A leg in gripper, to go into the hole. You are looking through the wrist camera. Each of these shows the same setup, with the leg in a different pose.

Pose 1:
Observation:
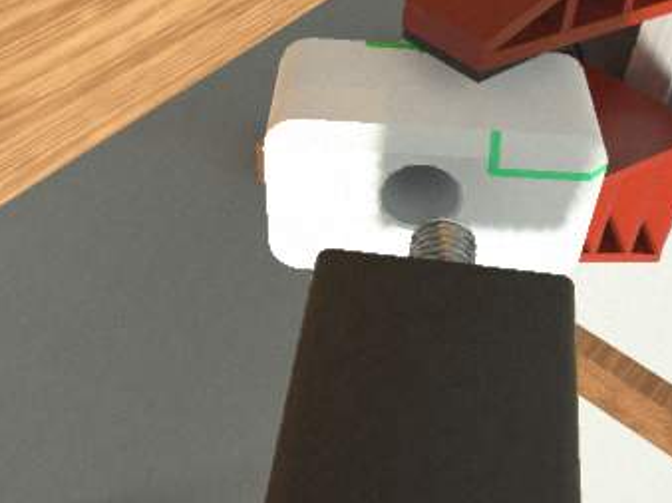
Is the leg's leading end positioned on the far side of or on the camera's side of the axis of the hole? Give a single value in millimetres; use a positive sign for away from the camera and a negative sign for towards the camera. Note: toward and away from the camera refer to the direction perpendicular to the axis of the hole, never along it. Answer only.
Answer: 3.1
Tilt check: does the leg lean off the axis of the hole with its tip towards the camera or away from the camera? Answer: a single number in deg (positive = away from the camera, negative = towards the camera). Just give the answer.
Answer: 5.3
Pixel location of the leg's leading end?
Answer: (443, 242)
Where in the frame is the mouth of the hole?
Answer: (419, 198)

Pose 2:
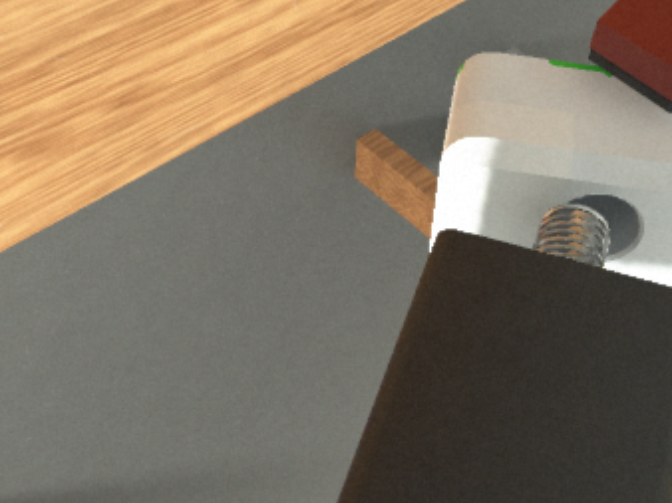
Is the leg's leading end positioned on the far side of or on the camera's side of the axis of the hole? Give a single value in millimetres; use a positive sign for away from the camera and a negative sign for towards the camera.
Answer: -0.7
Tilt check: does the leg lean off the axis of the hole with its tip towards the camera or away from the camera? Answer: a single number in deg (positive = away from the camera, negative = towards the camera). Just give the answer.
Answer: 2.0
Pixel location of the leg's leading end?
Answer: (575, 229)
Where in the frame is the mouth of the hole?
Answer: (596, 229)

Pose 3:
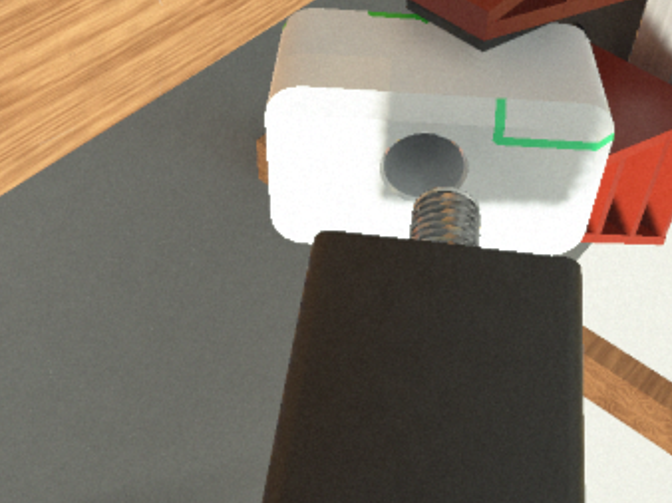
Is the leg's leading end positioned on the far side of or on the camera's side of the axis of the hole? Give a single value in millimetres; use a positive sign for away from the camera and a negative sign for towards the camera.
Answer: 2.0
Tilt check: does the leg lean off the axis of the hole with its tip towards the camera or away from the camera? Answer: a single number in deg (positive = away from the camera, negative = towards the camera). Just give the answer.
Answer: 0.4
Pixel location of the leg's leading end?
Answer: (446, 212)
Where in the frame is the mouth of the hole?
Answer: (423, 169)
